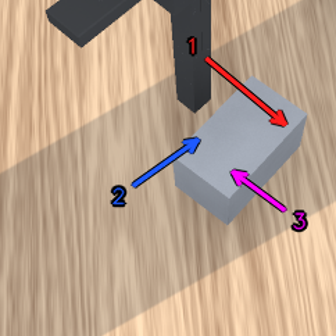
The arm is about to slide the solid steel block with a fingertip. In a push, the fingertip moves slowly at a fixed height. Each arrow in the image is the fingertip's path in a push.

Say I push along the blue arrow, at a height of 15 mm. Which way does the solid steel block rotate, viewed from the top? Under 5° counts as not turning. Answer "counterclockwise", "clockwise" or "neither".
neither
